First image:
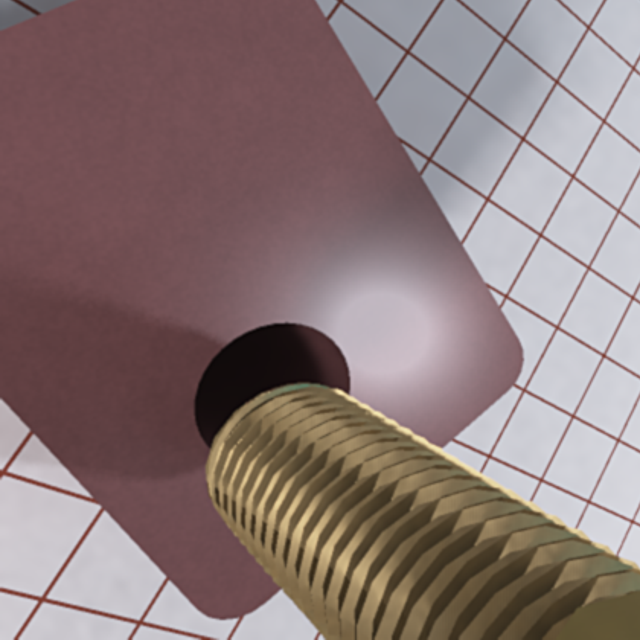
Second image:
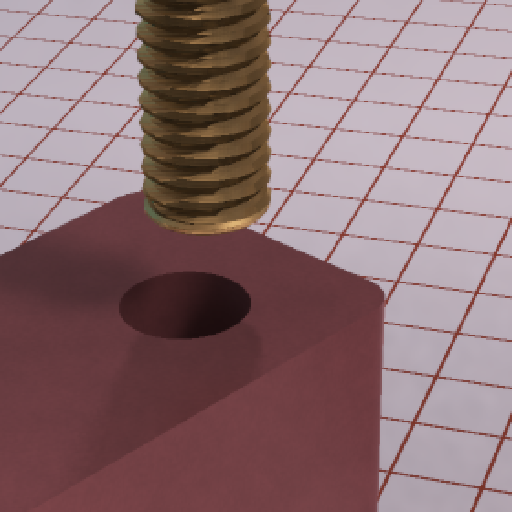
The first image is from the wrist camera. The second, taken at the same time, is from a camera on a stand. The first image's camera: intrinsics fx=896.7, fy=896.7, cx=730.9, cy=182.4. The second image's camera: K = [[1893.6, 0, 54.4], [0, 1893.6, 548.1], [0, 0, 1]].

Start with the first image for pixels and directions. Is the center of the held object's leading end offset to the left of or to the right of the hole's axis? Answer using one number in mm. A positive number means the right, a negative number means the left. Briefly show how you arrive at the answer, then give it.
Tip at [289, 456], hole at [276, 395]
Gap along the axis ≈ 18.9 mm
Pushed straight in, it lands at [246, 422]
Its miss has a component of 31.4 px to the left
Scale that way ≈ 7.6 px/mm
Offset = 31.4 / 7.6 = 4.1 mm
Answer: -4.1

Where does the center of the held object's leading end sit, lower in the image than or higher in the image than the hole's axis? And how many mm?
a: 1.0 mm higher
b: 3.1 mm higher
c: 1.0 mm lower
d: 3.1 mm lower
d
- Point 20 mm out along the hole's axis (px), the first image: [324, 427]
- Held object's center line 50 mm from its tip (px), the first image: [475, 609]
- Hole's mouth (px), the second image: [184, 304]
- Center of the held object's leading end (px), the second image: [206, 207]
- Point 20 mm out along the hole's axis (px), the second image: [180, 192]
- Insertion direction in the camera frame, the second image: [0.07, 0.79, 0.61]
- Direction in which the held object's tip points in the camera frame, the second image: [0.07, 0.79, 0.60]
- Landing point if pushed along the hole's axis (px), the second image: [209, 314]
